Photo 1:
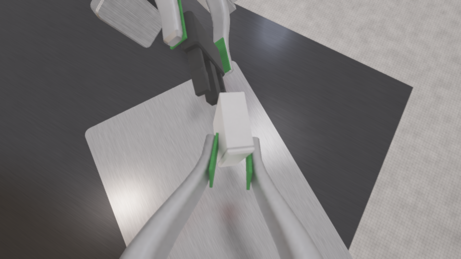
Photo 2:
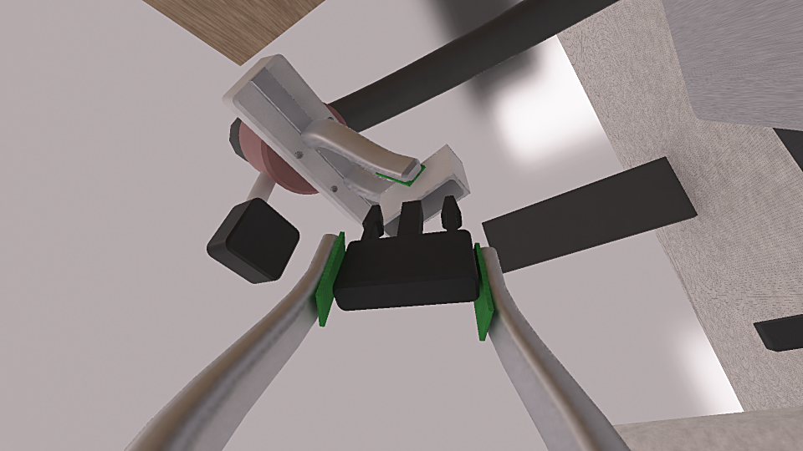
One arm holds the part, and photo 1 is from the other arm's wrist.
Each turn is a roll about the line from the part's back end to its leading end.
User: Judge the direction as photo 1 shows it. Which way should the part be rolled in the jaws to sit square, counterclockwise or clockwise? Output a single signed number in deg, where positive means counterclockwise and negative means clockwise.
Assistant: 13
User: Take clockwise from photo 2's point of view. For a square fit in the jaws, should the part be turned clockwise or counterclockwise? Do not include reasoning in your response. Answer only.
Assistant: clockwise
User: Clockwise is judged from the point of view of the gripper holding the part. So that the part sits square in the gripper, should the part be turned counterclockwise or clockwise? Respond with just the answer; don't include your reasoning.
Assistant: clockwise
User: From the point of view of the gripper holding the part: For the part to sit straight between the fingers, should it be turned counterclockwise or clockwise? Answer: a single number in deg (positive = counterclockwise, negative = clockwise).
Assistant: -13
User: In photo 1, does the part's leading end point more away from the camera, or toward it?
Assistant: toward
